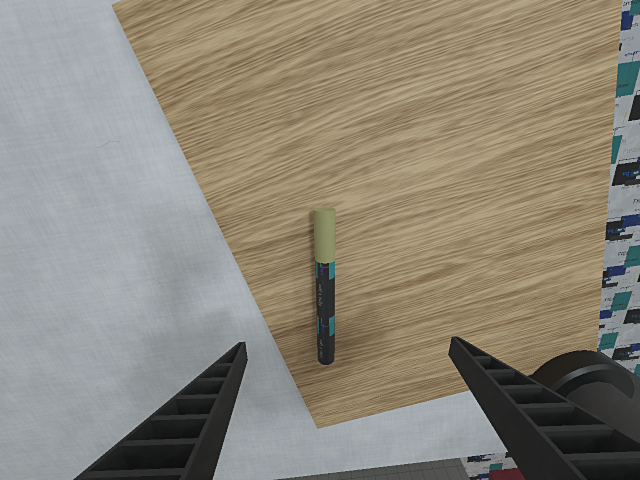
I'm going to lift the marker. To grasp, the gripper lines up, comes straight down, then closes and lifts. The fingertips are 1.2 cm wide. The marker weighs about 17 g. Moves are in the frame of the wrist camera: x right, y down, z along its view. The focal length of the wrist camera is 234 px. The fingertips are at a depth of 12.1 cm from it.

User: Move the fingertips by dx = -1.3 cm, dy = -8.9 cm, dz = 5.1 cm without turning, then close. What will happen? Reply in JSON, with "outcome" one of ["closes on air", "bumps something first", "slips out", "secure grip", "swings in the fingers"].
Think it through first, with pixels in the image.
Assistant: Open fingertips: (250, 195) and (394, 193)
Their height above the table: 0.7 cm
Way in: clear.
Between the pads: nothing. They close 0.4 cm to the side of it.
Answer: {"outcome": "closes on air"}
